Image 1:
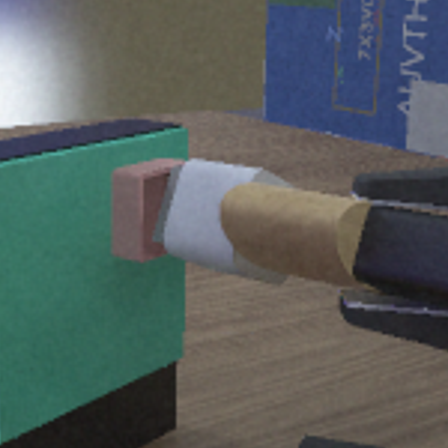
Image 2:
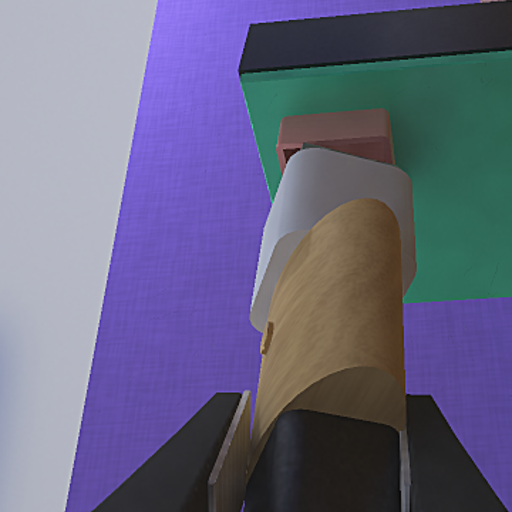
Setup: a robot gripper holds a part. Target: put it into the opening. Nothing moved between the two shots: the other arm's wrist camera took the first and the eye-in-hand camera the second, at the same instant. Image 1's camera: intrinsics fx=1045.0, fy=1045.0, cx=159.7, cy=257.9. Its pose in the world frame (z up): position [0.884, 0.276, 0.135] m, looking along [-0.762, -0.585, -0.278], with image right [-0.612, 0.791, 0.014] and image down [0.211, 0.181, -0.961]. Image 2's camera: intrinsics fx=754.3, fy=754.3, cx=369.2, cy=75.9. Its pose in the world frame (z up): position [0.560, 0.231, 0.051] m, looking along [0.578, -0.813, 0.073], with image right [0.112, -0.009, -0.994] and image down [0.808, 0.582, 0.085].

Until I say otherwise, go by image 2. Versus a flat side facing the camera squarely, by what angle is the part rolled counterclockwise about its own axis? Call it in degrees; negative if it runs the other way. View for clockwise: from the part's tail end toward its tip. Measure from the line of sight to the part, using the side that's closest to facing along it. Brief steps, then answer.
Across its tip, its midline runs from (292, 175) to (380, 197)
Square to the camera, that would run from (291, 184) to (383, 189)
So it's rolled about 14° clockwise
So: -14

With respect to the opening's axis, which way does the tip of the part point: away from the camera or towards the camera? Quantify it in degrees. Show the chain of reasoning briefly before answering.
If it were straight, the part would be seen about 44° from end-on
It's seen about 44° from end-on
Its tail end leans 44 - 44 = 0°
So: 0°

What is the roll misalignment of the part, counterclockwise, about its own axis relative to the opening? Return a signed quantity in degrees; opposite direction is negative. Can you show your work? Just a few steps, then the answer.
Across its tip, its midline runs from (292, 175) to (380, 197)
Matched to the opening, that would run from (292, 190) to (383, 183)
So it's rolled about 25° clockwise
So: -25

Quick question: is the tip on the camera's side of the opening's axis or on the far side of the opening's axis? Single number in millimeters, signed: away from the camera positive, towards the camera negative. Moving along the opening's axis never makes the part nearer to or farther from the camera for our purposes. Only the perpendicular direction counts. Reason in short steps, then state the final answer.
Image 2: tip at (337, 186), opening at (339, 181)
Image 1: tip at (182, 212), opening at (167, 211)
Let g be the gap along the axis, d the offset away from image 2's camera, and s the offset to the right in image 2
s ≈ -0.3 mm
In image 2 it looks 1.0 mm out along the axis: 0.69 g + 0.72 d = 1.0
In image 1 it looks 3.9 mm out along the axis: 0.81 g - 0.58 d + 0.07 s = 3.9
Solving: g = 3.5 mm, d = -1.9 mm
So: -1.9

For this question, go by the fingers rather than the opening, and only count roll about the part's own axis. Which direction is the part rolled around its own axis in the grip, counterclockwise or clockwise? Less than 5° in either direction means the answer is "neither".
Clockwise
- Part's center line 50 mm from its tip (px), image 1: (352, 245)
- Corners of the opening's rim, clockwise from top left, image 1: (143, 178), (191, 166), (189, 241), (142, 257)
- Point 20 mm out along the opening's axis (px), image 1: (230, 223)
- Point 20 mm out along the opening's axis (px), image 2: (334, 254)
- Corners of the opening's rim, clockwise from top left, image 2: (282, 149), (382, 141), (392, 212), (299, 219)
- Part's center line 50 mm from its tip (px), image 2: (323, 413)
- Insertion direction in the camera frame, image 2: [0.01, -0.58, 0.81]
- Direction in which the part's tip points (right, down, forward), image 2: [0.01, -0.58, 0.81]
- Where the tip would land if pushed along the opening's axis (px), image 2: (338, 175)
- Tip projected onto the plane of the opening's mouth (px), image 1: (171, 210)
